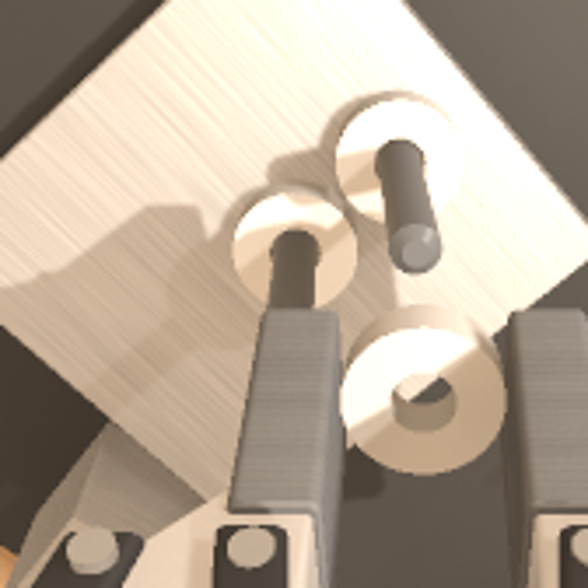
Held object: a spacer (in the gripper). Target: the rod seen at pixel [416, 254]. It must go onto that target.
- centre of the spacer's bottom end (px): (423, 376)
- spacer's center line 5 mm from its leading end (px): (423, 393)
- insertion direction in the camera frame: [-0.07, -0.43, 0.90]
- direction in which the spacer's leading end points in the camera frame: [0.00, -0.43, 0.90]
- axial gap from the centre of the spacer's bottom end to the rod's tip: 3.8 mm
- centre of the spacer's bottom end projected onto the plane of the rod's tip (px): (421, 363)
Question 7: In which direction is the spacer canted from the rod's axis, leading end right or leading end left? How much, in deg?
right, 4 deg
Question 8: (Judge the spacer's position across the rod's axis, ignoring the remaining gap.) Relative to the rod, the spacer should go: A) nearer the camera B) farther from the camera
A
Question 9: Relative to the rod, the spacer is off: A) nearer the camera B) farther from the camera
B
